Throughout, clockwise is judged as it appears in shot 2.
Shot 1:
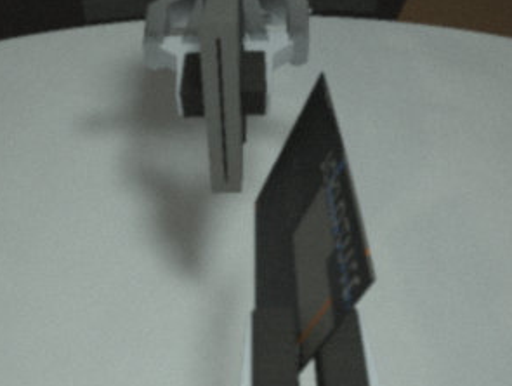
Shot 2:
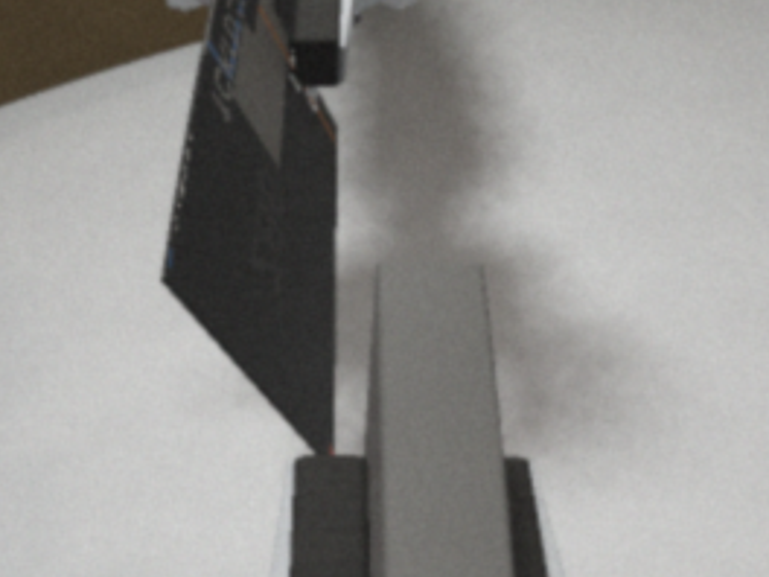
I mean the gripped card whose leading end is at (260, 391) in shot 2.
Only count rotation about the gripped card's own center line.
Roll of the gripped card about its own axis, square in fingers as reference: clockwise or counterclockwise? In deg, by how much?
22 deg counterclockwise

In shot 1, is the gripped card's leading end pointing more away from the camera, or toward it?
Away
